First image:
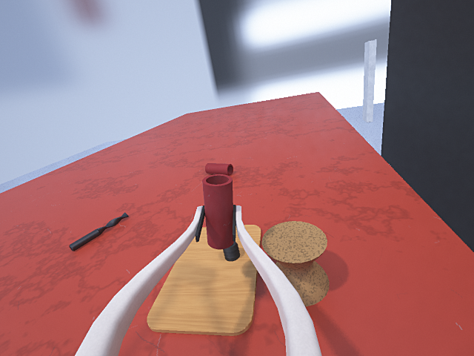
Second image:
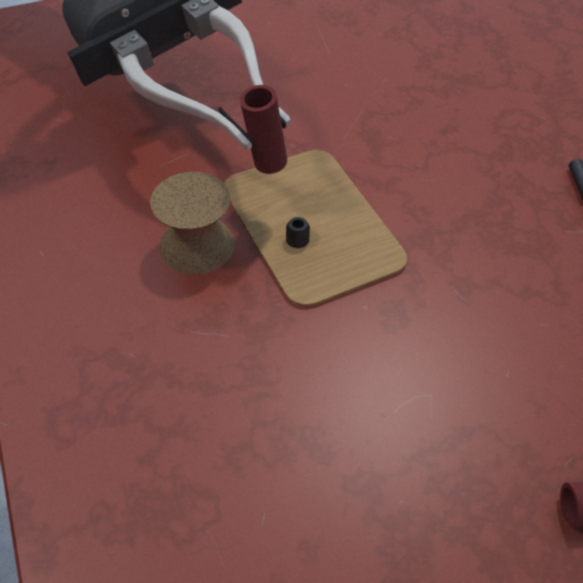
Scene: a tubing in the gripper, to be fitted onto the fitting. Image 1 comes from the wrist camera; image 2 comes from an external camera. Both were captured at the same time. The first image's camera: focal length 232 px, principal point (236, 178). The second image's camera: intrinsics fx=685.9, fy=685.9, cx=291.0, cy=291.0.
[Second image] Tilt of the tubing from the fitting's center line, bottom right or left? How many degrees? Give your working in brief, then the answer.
Bottom at (270, 161)
30 mm back along its center line: (263, 122)
If it were straight, that would be at (270, 118)
The difference has a component of 7.1 px left
At about 1.88 px/mm, that's 7.1 / 1.88 = 3.8 mm
Its tail end leans asin(3.8 / 30) = 7° that way, so its bottom points right
Final answer: 7° right
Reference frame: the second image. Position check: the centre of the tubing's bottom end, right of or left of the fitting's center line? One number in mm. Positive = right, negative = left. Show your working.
Bottom at (270, 161), fitting at (298, 223)
Gap along the axis ≈ 26.1 mm
Pushed straight on, it lands at (271, 194)
Its miss has a component of 27.1 px left
Scale that way ≈ 1.7 px/mm
Offset = 27.1 / 1.7 = 15.9 mm
Final answer: -15.9
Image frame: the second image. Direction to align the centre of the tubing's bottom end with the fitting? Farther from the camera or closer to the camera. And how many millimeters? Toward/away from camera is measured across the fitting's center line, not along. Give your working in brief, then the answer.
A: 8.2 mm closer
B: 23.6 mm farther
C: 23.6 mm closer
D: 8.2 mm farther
The second image: bottom at (270, 161), fitting at (298, 223)
The first image: bottom at (220, 240), fitting at (229, 243)
Let g be the gap along the axis, d the offset away from the second image's camera, and s the offset to the right in the second image
s ≈ -15.9 mm
In the second image it looks 34.7 mm out along the axis: 0.68 g + 0.73 d + 0.02 s = 34.7
In the first image it looks 3.5 mm out along the axis: 0.79 g - 0.43 d + 0.44 s = 3.5
Solving: g = 26.1 mm, d = 23.6 mm
Final answer: C
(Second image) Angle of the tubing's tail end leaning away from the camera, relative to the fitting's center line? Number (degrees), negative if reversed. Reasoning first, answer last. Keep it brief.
If it were straight, the tubing would be seen about 48° from end-on
It's seen about 43° from end-on
Its tail end leans 48 - 43 = 5° closer to the camera, so its bottom points farther from the camera
Final answer: -5
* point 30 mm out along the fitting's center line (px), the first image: (222, 214)
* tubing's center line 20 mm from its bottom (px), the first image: (219, 216)
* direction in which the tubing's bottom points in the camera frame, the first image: [0.02, 0.92, 0.39]
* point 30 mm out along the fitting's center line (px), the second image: (299, 185)
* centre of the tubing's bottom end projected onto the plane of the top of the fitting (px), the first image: (227, 268)
